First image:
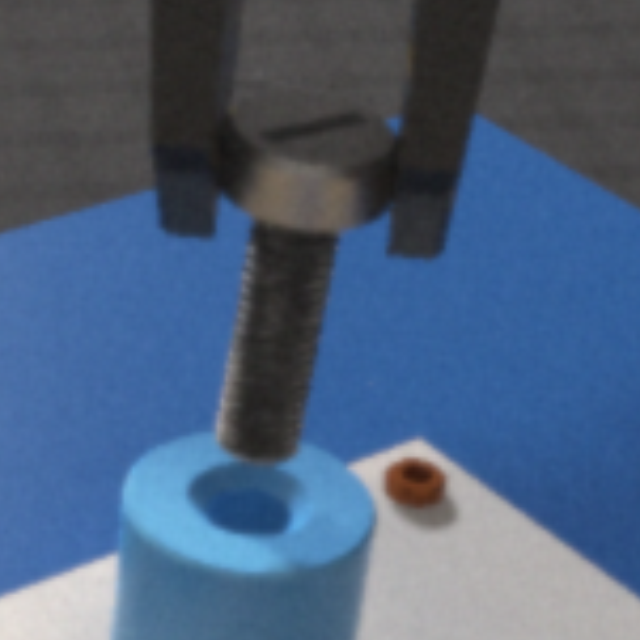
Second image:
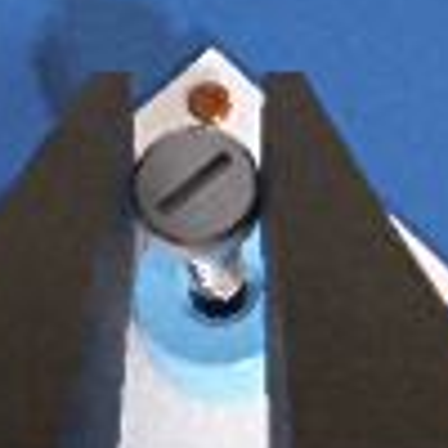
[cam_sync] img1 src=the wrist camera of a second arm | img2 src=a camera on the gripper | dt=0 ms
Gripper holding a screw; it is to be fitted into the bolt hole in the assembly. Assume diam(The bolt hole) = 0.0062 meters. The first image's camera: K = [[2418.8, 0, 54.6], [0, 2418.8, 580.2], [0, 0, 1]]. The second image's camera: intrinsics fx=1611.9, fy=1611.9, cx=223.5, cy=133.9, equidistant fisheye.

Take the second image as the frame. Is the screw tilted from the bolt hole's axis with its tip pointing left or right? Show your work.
Tip at [216, 271]
20 mm back along its center line: [199, 200]
If it were straight, that would be at [209, 199]
The difference has a component of 10.4 px left
At about 11.31 px/mm, that's 10.4 / 11.31 = 0.9 mm
Its upper end leans asin(0.9 / 20) = 3° that way, so its tip points right
Final answer: right
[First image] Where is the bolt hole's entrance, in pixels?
[250, 498]
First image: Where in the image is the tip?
[256, 443]
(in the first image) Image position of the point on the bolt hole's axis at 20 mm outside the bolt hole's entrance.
[281, 247]
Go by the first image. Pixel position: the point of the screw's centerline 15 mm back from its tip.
[290, 253]
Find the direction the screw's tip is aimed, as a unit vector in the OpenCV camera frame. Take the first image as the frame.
[-0.10, 0.79, 0.61]
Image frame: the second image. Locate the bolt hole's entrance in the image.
[217, 285]
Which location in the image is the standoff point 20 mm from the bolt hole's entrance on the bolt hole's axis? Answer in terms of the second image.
[210, 217]
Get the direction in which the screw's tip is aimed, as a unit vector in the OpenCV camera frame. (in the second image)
[0.07, 0.39, 0.92]
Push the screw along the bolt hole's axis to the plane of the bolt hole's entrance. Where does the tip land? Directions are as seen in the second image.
[218, 286]
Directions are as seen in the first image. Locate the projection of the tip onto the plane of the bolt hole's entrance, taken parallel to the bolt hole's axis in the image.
[249, 498]
